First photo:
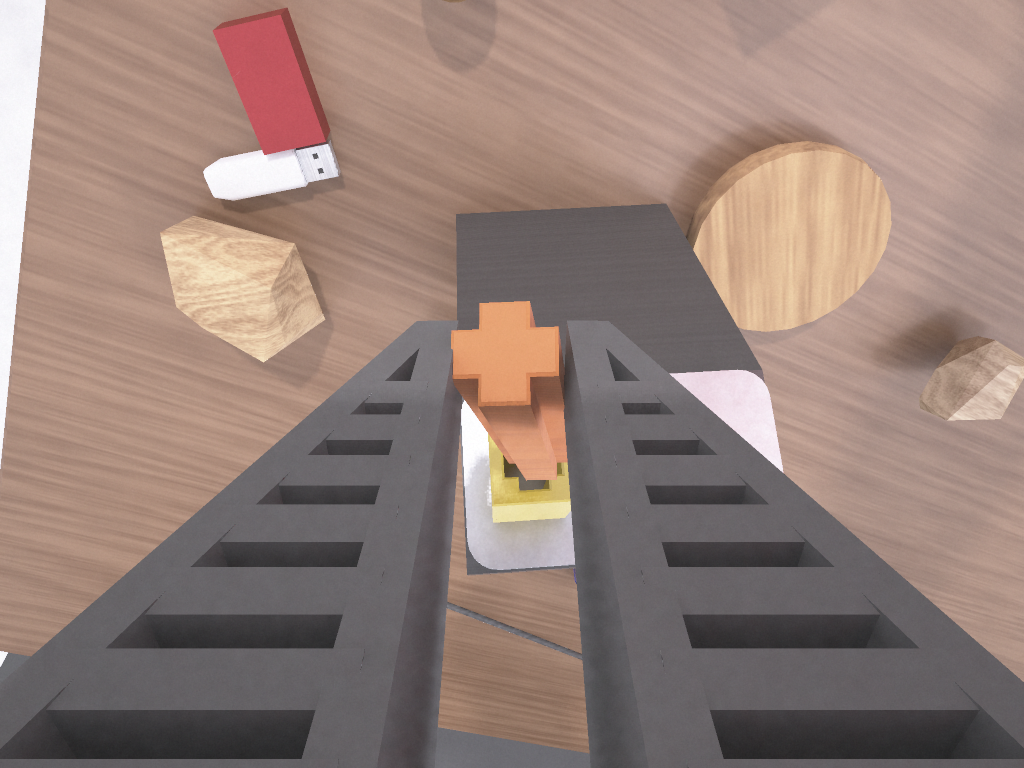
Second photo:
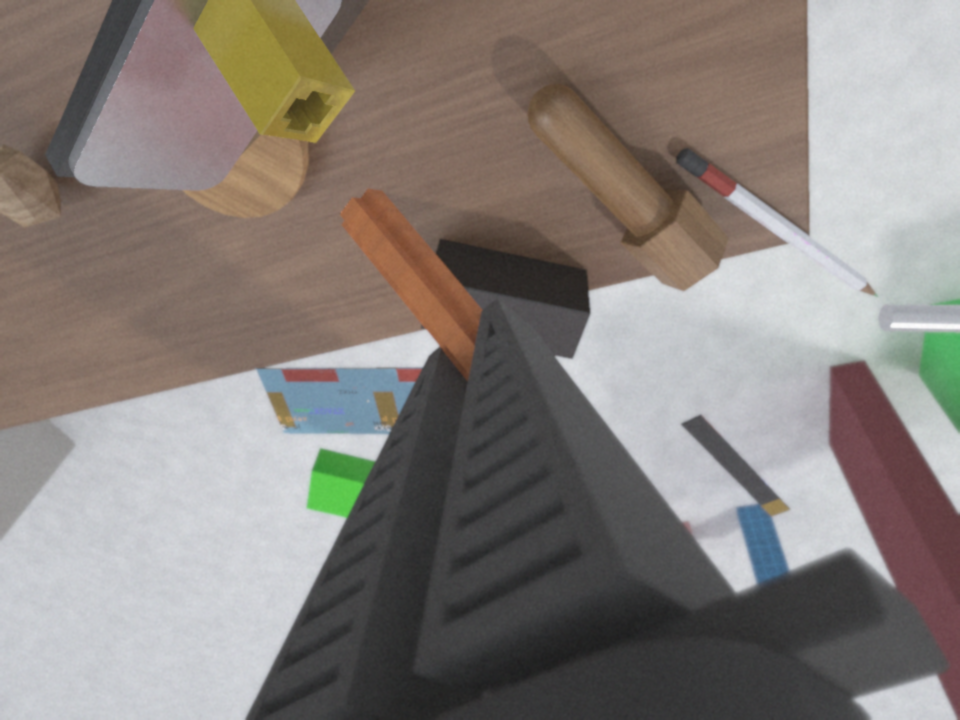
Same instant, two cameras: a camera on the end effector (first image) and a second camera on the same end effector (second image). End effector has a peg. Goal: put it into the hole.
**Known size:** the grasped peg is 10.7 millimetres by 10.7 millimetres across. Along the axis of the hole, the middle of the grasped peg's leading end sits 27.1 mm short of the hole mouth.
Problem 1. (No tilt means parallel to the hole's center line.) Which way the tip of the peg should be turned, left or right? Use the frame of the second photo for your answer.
It should be turned to the right.

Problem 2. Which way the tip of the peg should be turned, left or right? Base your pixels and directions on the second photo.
It should be turned to the right.

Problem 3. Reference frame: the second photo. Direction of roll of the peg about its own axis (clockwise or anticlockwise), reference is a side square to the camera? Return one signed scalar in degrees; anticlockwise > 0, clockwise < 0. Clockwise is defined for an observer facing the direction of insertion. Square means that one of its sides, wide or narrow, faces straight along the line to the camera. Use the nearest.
+26

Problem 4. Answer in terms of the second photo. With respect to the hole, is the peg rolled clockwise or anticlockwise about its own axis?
clockwise

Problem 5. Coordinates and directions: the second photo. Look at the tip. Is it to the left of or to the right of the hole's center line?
left

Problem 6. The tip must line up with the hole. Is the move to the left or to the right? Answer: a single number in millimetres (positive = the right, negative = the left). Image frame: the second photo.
+1.6

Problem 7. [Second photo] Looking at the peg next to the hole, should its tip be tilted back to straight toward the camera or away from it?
Its tip should be tilted back toward the camera.

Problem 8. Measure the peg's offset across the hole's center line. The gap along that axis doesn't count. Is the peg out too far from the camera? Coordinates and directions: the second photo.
No
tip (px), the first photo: [541, 448]
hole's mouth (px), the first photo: [532, 460]
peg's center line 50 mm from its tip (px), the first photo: [505, 355]
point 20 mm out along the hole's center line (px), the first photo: [537, 439]
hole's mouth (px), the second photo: [309, 113]
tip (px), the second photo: [361, 206]
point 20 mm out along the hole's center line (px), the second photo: [353, 182]
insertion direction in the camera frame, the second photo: [-0.54, -0.83, 0.12]
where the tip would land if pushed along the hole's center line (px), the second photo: [299, 111]
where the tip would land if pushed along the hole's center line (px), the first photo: [533, 475]

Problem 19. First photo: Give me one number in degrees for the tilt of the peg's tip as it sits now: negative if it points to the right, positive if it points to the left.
-8°

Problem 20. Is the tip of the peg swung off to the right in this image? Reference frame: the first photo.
Yes.
